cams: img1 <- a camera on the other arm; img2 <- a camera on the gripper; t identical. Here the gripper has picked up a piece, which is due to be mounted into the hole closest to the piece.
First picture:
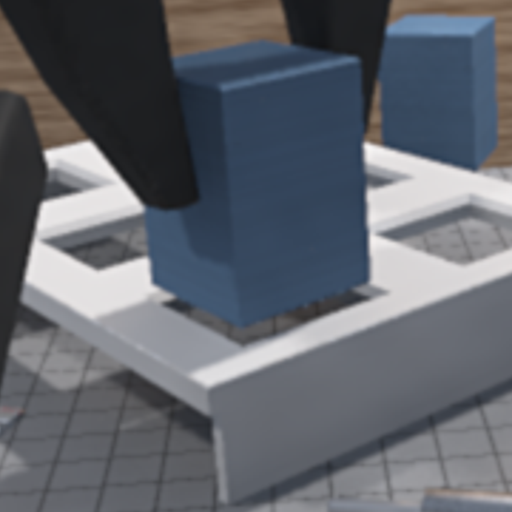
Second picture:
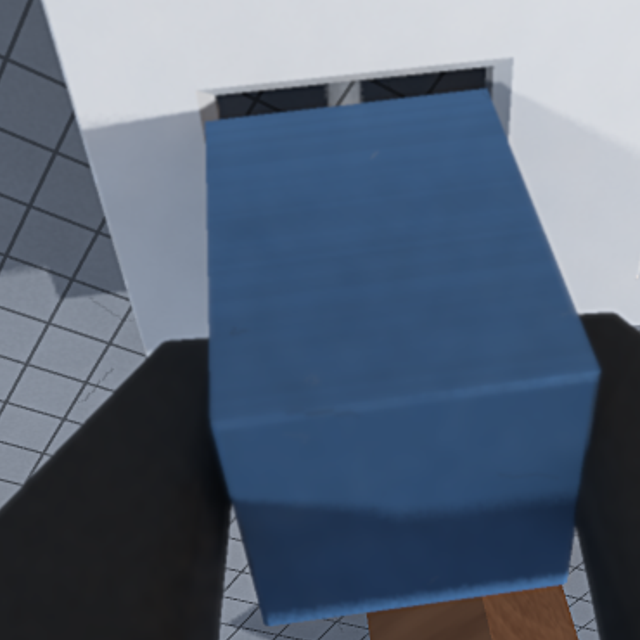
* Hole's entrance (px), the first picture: (266, 293)
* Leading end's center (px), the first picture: (260, 285)
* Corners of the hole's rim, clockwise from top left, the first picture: (156, 295), (284, 254), (379, 292), (245, 340)
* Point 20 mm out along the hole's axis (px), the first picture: (260, 206)
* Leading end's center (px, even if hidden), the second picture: (356, 216)
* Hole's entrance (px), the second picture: (364, 204)
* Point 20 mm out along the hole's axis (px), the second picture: (383, 302)
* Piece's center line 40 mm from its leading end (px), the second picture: (399, 444)
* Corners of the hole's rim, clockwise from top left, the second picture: (214, 103), (496, 73), (486, 287), (252, 315)
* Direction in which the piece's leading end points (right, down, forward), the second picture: [-0.13, -0.71, 0.69]
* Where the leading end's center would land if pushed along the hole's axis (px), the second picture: (354, 205)
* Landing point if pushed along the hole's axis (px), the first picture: (261, 295)

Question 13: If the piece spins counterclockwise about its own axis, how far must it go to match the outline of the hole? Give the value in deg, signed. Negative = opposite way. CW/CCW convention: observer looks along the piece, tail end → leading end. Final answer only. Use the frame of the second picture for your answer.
-1

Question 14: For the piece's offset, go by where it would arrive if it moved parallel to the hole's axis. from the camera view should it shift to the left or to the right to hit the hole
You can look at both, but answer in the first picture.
to the right

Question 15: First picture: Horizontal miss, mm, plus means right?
-1 mm
